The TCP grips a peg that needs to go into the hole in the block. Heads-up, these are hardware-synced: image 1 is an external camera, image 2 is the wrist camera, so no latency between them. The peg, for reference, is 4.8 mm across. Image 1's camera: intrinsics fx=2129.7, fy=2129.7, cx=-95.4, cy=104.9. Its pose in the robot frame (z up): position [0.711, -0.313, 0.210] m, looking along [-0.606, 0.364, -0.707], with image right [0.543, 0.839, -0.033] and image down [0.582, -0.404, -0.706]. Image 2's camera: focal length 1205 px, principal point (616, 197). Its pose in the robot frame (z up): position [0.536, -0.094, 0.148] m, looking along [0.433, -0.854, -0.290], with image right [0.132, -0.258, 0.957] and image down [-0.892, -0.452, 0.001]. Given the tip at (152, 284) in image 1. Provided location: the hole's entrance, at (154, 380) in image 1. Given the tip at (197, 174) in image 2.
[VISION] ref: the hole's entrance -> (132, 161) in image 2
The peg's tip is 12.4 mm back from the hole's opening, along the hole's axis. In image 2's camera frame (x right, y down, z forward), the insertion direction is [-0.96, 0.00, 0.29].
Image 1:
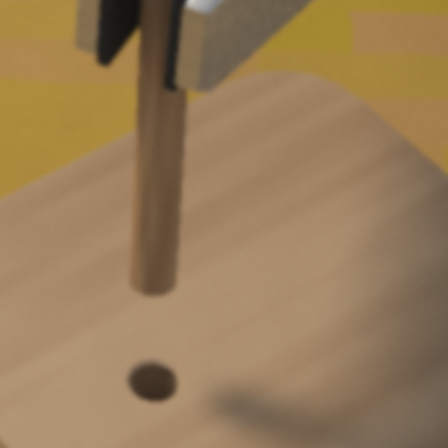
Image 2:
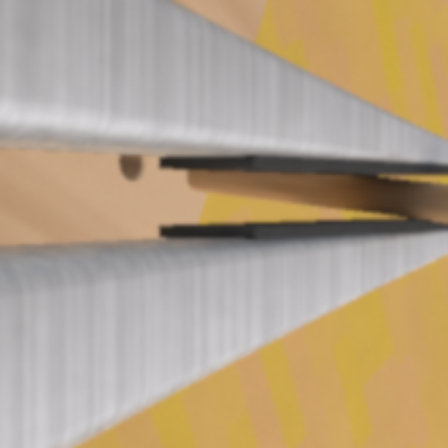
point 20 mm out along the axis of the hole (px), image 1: (164, 255)
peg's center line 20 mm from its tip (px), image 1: (160, 121)
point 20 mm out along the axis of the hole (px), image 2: (254, 160)
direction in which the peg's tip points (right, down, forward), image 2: [-0.89, -0.09, 0.45]
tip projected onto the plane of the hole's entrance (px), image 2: (123, 174)
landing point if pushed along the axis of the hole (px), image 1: (146, 360)
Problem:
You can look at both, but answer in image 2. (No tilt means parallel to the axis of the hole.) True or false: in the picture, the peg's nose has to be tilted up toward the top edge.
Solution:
False
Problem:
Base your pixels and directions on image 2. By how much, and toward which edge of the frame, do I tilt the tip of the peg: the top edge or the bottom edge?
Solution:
5° toward the bottom edge
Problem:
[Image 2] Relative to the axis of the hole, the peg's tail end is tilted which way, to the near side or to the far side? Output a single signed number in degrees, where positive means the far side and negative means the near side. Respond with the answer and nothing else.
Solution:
-10
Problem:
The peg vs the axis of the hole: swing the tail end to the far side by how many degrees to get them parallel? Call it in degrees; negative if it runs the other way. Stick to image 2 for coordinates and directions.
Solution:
10
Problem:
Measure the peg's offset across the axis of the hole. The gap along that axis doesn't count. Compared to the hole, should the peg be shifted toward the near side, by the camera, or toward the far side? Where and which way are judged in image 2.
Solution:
Toward the far side, 2.1 mm.
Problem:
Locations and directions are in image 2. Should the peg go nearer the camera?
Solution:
No
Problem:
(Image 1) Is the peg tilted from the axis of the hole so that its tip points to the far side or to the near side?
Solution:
near side
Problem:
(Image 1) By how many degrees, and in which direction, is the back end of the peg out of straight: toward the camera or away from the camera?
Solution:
11°, away from the camera
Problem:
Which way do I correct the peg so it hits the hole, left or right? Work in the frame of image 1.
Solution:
right
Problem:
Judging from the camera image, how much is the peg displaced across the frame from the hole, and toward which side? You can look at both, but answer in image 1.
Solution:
1.0 mm toward the left
